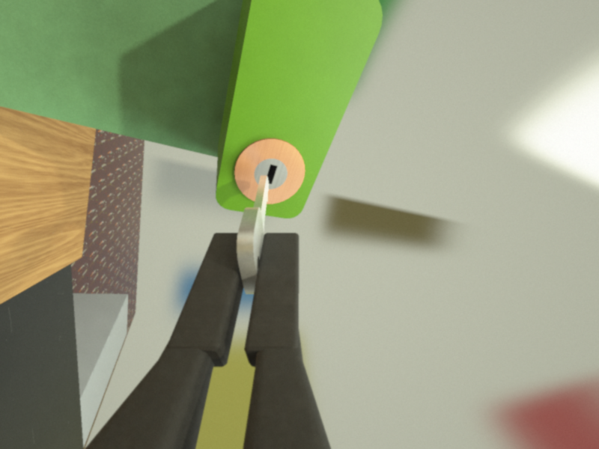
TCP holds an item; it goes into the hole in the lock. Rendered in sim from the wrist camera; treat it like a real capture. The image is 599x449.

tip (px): (265, 181)
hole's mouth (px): (271, 174)
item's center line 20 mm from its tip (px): (260, 207)
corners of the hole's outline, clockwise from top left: (270, 164), (277, 165), (271, 184), (264, 182)
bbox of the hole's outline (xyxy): [264, 164, 277, 184]
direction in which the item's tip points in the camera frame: [-0.05, -0.57, 0.82]
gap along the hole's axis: 6 mm
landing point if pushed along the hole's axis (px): (263, 174)
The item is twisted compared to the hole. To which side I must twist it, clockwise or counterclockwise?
Clockwise
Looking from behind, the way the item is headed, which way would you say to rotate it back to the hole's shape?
Clockwise.
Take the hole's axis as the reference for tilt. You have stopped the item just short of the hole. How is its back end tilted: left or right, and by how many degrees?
Left, 10°
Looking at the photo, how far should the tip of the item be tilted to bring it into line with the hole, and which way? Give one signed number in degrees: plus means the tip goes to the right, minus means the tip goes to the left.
-10°
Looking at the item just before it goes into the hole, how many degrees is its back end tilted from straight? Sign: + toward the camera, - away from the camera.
+6°
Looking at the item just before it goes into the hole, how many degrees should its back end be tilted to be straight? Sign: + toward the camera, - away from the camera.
-6°
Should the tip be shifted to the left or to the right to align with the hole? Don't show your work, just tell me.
right
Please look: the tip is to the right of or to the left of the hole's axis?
left
